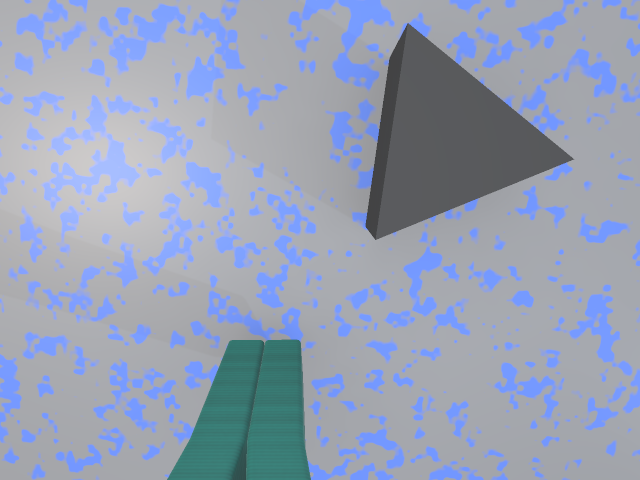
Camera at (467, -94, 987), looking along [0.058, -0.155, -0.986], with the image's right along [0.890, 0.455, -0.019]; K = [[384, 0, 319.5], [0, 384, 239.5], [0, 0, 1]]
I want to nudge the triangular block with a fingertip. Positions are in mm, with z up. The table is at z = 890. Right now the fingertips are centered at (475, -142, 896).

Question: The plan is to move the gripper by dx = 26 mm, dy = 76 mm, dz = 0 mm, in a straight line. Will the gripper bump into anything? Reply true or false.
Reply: true

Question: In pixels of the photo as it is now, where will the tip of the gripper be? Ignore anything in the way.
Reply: (513, 134)

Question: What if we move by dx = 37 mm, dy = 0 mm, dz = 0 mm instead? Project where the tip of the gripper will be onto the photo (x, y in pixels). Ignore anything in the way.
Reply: (394, 420)
